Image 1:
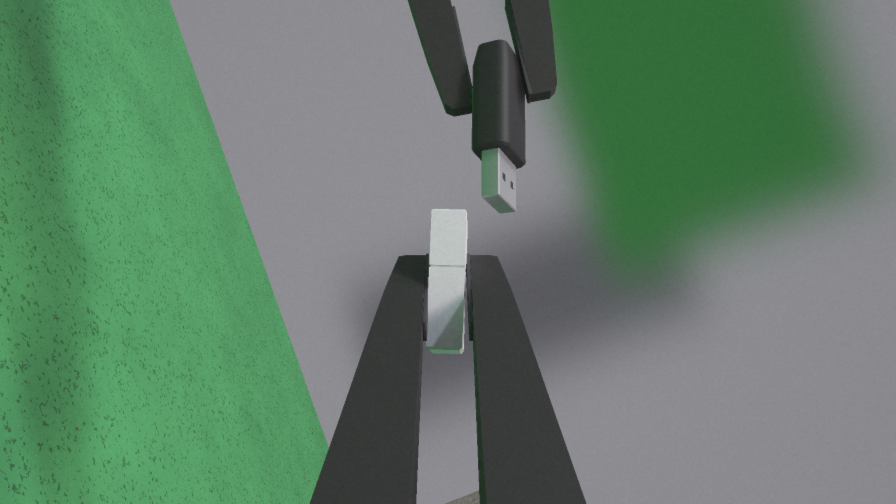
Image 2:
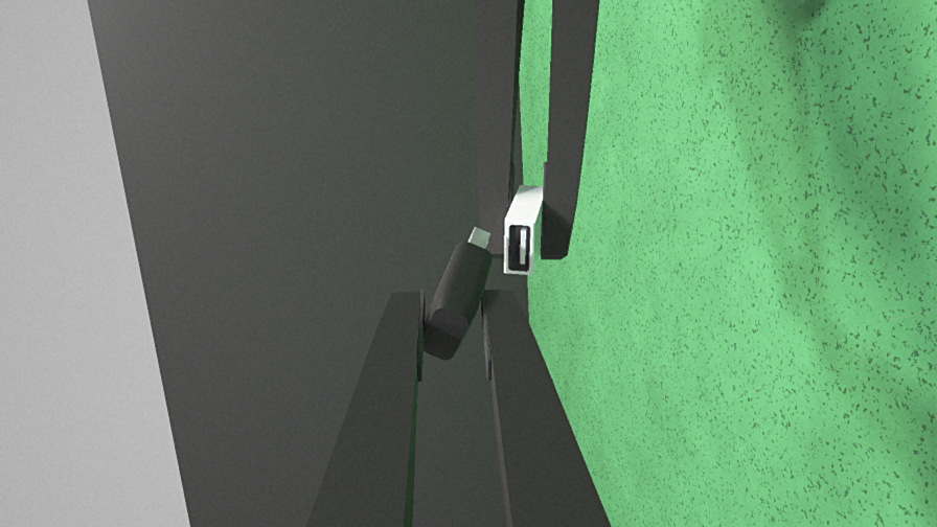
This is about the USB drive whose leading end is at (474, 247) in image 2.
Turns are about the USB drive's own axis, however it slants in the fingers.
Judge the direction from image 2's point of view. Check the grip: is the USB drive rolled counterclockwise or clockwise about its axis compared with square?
Clockwise
